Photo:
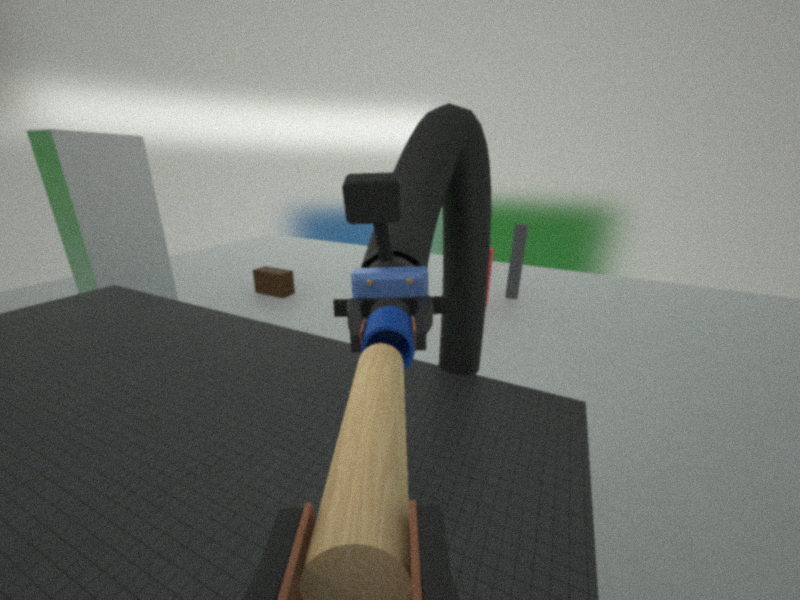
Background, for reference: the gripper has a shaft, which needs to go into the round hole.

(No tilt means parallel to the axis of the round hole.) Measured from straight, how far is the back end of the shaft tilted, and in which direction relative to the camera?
2°, toward the camera
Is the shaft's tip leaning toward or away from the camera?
It's leaning away from the camera.
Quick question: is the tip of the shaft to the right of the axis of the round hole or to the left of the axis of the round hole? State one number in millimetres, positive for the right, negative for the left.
-3.3
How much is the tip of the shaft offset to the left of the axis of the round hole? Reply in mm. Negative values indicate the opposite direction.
3.3
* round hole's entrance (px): (387, 351)
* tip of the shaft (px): (380, 364)
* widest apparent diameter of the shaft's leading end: 45 px
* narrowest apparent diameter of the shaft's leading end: 41 px
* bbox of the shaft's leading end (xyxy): [358, 343, 403, 384]
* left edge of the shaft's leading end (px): (358, 362)
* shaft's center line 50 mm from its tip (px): (375, 413)
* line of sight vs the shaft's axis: 24°
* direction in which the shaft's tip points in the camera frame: [-0.01, -0.24, 0.97]
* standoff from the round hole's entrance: 18.3 mm
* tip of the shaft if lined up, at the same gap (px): (386, 364)
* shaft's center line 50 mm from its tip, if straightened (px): (375, 417)
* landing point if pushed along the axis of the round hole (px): (382, 351)
